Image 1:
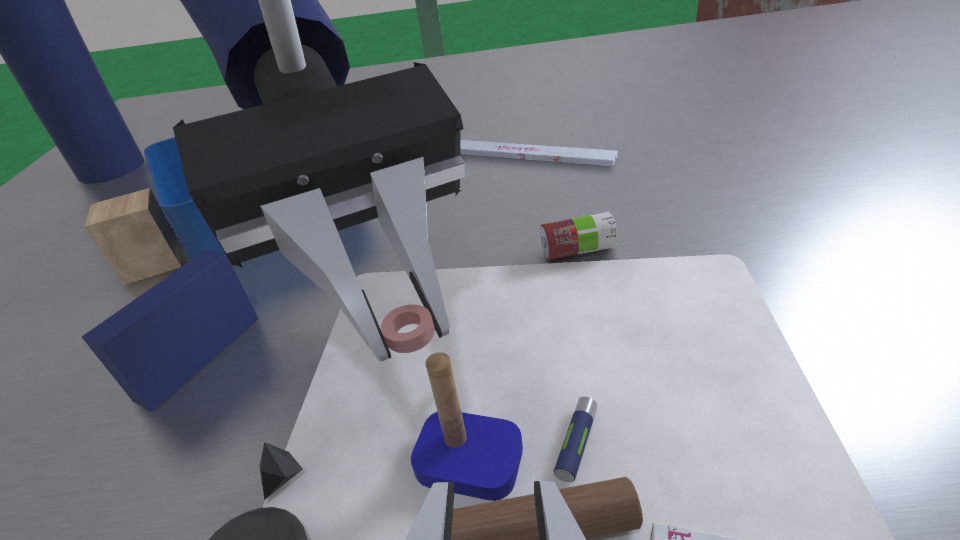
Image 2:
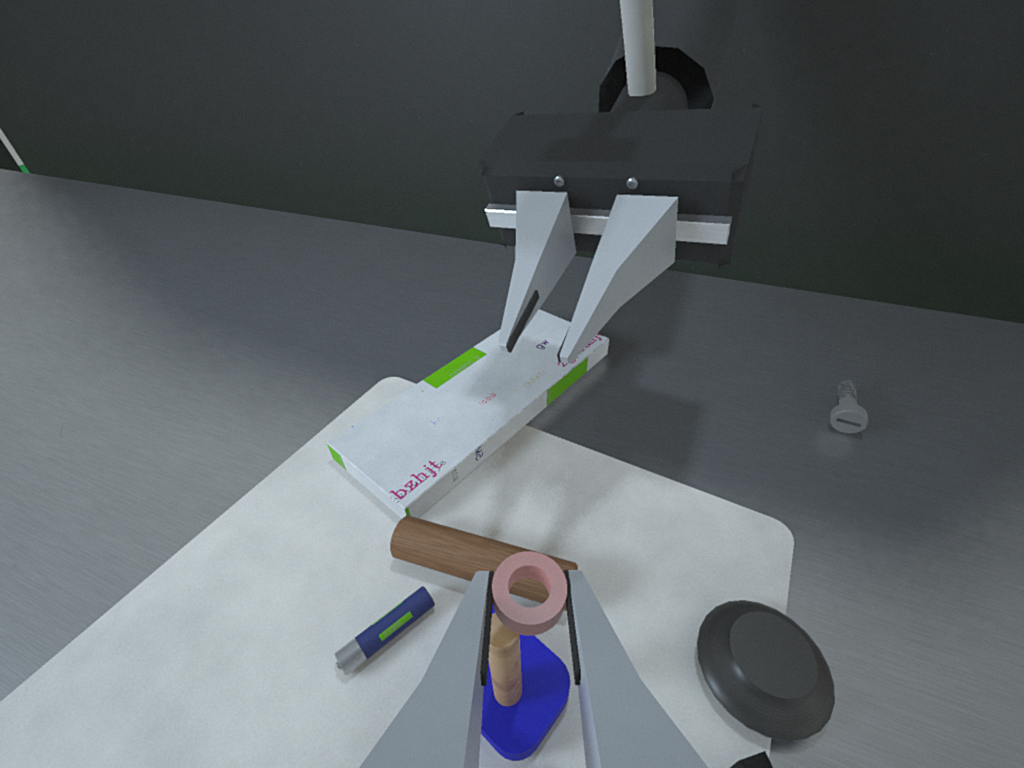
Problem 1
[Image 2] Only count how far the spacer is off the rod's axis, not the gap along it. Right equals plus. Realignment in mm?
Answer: -8.5 mm
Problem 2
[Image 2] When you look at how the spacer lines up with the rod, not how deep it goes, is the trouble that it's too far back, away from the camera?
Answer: No
